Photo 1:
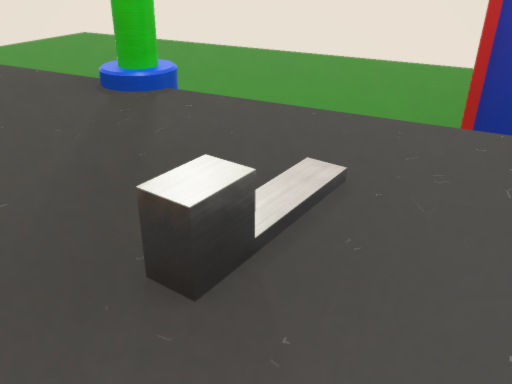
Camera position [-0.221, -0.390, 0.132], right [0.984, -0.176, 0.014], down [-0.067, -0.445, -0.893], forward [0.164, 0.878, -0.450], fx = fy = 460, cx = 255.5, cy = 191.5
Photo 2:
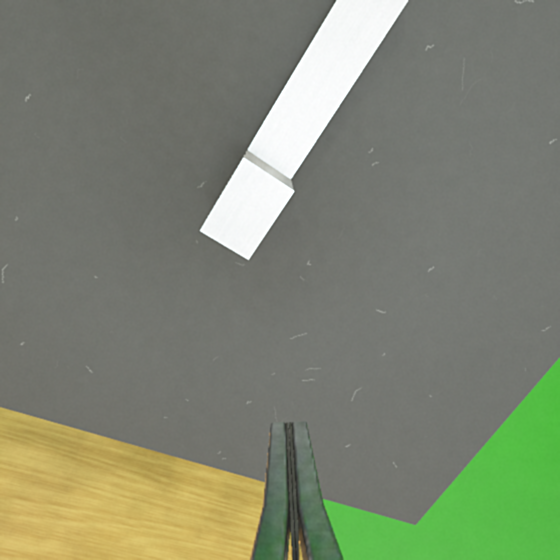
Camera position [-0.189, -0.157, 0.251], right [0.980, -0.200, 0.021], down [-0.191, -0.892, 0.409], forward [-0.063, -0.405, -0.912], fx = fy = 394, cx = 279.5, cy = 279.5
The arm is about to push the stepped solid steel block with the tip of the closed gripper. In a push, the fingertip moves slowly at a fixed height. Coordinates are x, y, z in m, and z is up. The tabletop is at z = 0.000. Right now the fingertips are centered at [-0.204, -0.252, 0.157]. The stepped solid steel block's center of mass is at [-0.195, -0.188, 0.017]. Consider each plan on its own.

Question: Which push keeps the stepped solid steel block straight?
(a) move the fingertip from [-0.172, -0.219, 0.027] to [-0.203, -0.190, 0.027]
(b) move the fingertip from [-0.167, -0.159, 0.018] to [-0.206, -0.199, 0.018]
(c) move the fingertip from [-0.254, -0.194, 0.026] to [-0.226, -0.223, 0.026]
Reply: (b)

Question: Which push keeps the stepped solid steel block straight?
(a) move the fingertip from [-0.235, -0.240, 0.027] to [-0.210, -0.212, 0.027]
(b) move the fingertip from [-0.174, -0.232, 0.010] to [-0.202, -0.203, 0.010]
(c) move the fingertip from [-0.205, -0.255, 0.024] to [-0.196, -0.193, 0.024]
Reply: (a)

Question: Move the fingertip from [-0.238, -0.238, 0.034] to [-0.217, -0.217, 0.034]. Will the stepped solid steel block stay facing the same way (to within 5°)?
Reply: Yes

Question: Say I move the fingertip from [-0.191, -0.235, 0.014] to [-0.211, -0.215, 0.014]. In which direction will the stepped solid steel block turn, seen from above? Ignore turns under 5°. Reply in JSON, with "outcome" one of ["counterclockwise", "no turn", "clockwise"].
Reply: {"outcome": "clockwise"}

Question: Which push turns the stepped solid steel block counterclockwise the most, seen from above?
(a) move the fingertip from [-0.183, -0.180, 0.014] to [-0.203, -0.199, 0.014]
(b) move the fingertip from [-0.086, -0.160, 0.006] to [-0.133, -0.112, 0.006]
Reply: (b)

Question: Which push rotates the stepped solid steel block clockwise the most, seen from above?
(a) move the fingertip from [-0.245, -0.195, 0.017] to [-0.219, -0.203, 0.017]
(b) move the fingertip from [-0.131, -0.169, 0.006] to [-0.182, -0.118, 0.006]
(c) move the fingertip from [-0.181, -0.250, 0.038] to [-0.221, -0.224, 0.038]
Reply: (c)

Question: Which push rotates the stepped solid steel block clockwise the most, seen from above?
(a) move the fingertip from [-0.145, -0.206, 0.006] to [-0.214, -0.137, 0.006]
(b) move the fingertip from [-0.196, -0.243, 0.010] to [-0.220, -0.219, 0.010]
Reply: (b)

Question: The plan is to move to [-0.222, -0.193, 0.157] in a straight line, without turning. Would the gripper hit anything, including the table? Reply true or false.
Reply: false
